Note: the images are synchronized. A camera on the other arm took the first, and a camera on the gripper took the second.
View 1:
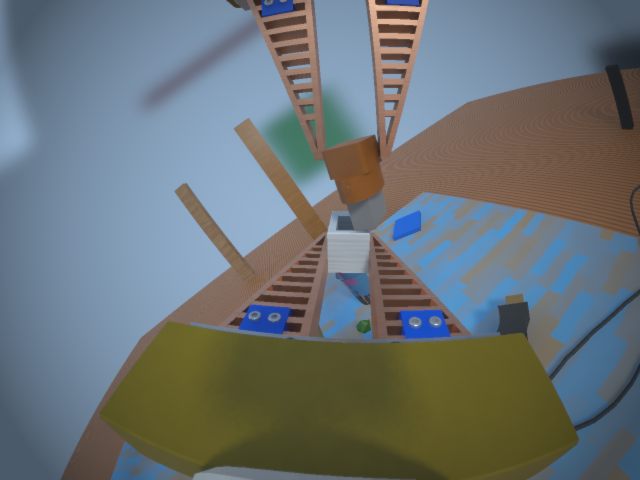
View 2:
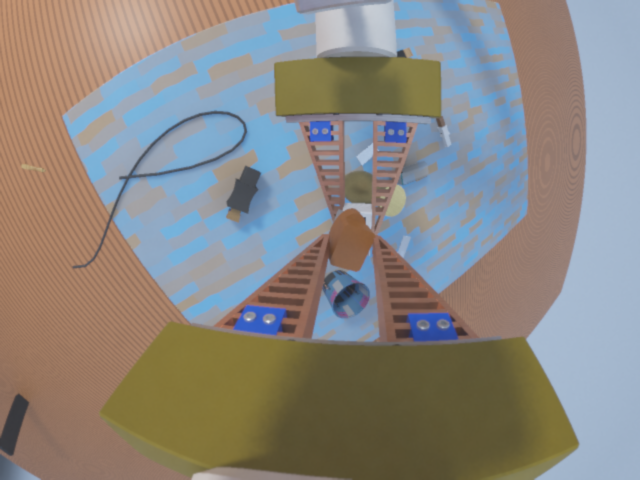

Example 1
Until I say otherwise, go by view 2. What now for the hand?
Swing the held part's rear end 16 degrees left and 3 degrees farther from the camera, pivoting on its tip. Twist it 22 degrees counterclockwise, as seen from its rear end. Shift the held part 1.5 cm right and 0.4 cm farther from the camera. Then push it straight in.
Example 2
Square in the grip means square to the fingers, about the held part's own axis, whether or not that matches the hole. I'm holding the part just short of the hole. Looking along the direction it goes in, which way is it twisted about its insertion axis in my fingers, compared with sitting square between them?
Clockwise
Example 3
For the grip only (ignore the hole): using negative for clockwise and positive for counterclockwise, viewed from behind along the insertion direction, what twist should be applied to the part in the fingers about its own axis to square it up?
22°
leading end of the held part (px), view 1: (371, 221)
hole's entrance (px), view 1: (347, 222)
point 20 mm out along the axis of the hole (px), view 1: (347, 191)
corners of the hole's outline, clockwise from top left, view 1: (338, 215), (358, 215), (358, 230), (335, 230)
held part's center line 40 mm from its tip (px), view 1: (353, 156)
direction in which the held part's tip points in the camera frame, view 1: [0.31, 0.88, 0.37]
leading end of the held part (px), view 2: (339, 224)
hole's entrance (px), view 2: (357, 231)
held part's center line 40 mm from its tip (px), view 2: (350, 244)
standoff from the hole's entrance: 0.4 cm
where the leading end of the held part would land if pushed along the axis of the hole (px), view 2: (340, 223)
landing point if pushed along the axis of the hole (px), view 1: (371, 226)
